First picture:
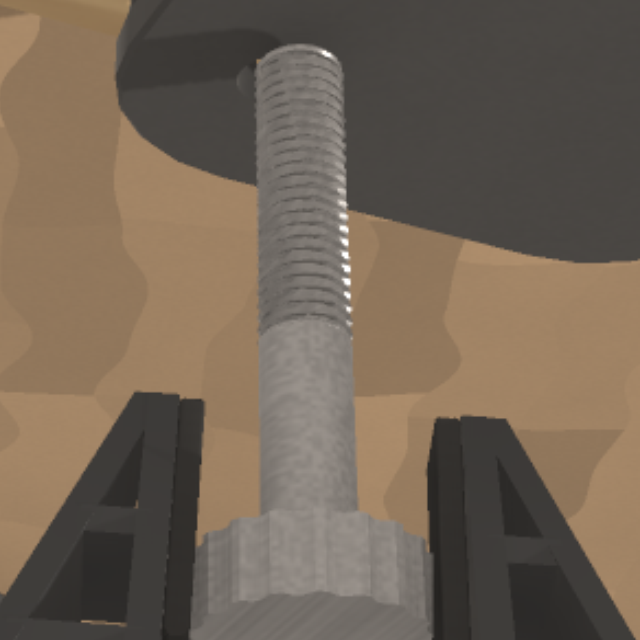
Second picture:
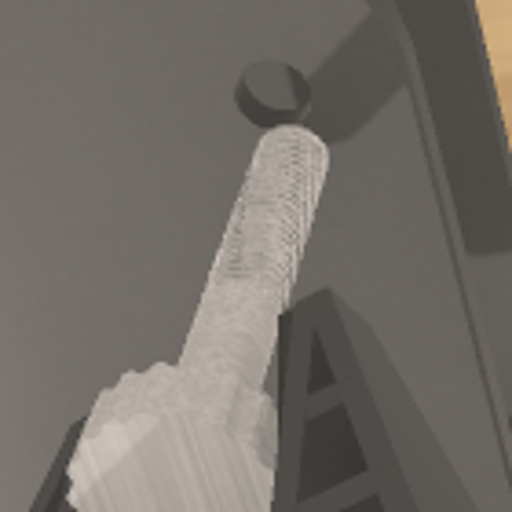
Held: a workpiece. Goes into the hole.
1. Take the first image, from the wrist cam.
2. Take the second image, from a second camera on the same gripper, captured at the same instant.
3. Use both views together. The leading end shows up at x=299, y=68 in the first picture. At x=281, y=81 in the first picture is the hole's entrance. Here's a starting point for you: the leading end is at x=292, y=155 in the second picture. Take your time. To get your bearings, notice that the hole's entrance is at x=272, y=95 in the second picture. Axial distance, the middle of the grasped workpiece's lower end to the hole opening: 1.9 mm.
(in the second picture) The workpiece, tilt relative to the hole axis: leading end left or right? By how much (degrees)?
2° left

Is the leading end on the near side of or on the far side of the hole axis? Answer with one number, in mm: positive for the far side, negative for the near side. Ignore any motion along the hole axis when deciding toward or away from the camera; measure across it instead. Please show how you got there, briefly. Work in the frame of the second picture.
The second picture: leading end at x=292, y=155, hole at x=272, y=95
The first picture: leading end at x=299, y=68, hole at x=281, y=81
Let g be the gap along the axis, d the offset away from the second picture's camera, and s the offset to the right in the second picture
s ≈ 3.3 mm
In the second picture it looks 3.7 mm out along the axis: 0.5 g + 0.86 d - 0.02 s = 3.7
In the first picture it looks -0.9 mm out along the axis: 0.83 g - 0.27 d - 0.49 s = -0.9
Solving: g = 1.9 mm, d = 3.3 mm
Answer: +3.3

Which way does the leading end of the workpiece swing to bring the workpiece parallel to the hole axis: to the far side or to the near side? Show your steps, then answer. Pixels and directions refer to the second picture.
Leading end at x=292, y=155
30 mm back along its center line: x=214, y=390
If it were straight, that would be at x=203, y=371
The difference has a component of 12.8 px to the far side
At about 11.85 px/mm, that's 12.8 / 11.85 = 1.1 mm
Its rear end leans asin(1.1 / 30) = 2° that way, so its leading end points to the near side
Answer: Far side
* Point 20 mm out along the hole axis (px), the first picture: x=282, y=337
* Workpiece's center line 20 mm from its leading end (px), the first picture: x=304, y=322
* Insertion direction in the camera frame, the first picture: [0.02, -0.83, 0.55]
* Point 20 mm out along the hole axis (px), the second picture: x=214, y=224
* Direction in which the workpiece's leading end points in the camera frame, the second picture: [0.25, -0.50, 0.83]
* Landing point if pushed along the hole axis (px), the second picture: x=297, y=143
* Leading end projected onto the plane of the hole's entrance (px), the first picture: x=298, y=45
